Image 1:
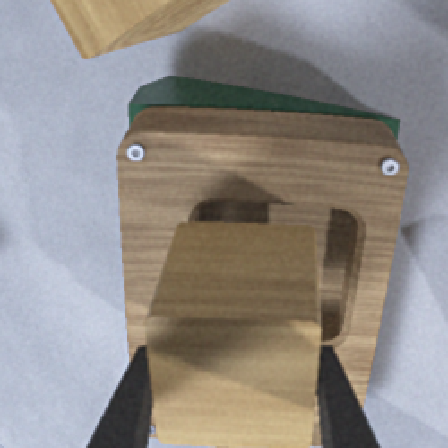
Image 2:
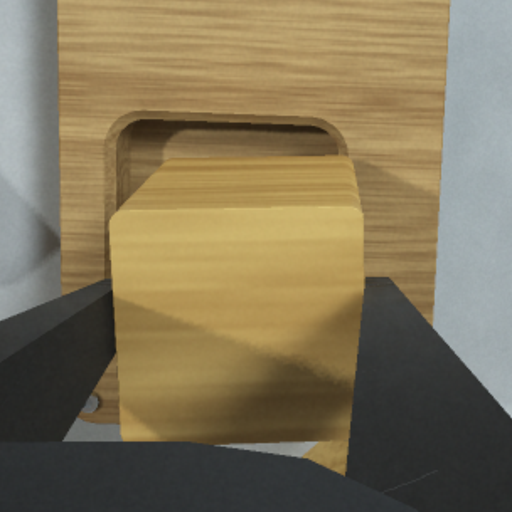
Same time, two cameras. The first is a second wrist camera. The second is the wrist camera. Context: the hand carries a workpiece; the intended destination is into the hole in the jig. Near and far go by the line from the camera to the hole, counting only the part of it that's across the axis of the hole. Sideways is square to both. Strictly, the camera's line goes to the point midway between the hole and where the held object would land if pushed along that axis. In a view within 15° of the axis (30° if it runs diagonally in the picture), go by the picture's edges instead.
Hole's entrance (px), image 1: (273, 279)
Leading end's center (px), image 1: (245, 283)
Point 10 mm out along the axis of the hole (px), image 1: (273, 297)
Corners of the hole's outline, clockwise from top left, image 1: (195, 203), (361, 213), (341, 346), (194, 338)
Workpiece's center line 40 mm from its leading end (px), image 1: (234, 372)
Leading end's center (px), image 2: (260, 248)
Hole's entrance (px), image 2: (225, 232)
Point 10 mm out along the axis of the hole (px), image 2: (218, 244)
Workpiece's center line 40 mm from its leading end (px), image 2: (243, 315)
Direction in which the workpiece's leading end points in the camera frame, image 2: [-0.06, -0.17, 0.98]
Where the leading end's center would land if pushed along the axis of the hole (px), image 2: (263, 241)
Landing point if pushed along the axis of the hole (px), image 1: (246, 272)
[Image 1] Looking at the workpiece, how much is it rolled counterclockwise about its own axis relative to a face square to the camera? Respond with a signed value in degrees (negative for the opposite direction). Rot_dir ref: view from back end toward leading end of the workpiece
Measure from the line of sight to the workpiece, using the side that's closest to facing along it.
6
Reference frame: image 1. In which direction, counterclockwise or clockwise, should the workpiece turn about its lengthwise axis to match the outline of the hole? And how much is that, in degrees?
Clockwise, 3 deg
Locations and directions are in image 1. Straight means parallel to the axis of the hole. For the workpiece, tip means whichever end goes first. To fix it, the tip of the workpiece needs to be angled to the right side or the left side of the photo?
It needs to be angled to the left side.
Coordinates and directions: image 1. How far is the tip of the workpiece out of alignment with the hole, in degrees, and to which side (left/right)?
2 degrees, right
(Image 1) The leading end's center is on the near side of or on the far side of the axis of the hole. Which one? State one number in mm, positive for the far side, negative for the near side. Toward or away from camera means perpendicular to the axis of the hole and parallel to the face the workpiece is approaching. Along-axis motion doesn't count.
-1.9
